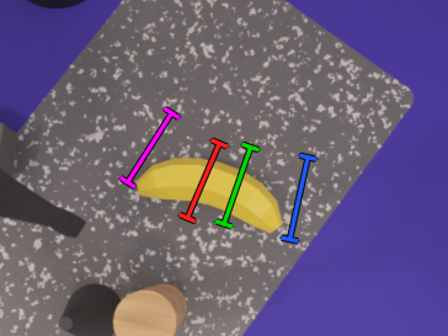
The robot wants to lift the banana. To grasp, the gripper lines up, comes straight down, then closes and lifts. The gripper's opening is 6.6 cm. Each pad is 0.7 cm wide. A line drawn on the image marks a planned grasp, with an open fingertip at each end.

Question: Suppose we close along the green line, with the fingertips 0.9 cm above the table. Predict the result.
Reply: It's held firmly, and lifts cleanly.
